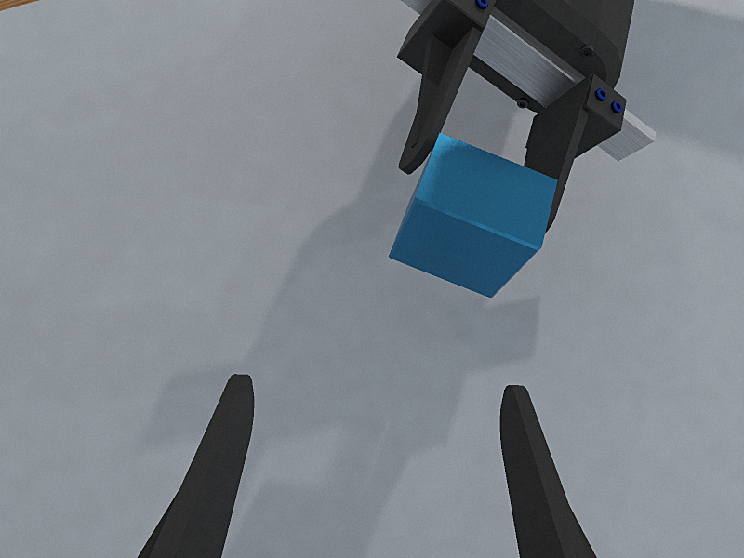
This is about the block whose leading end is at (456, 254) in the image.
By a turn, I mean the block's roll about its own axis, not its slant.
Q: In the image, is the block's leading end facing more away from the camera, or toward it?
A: Toward
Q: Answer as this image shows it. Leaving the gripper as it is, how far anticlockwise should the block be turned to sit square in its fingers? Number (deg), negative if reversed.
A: -17
